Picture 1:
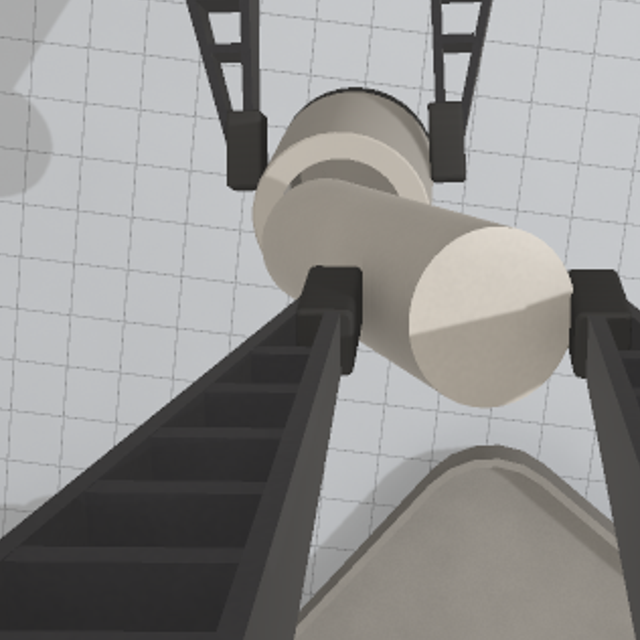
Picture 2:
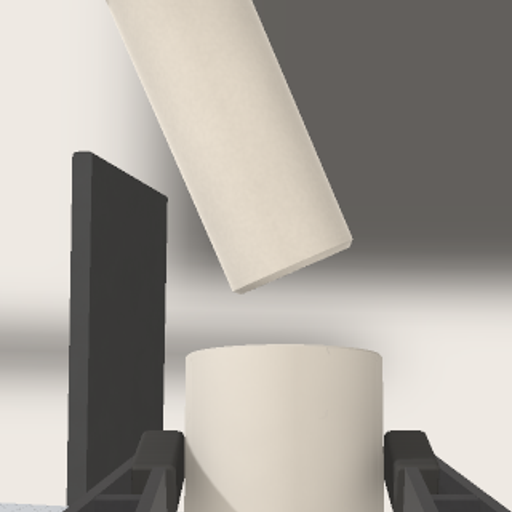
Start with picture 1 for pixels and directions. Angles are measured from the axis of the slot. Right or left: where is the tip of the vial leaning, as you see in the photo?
left

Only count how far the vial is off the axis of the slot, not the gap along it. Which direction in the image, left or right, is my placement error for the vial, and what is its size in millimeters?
Left, 2.1 mm

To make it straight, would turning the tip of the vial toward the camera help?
Yes
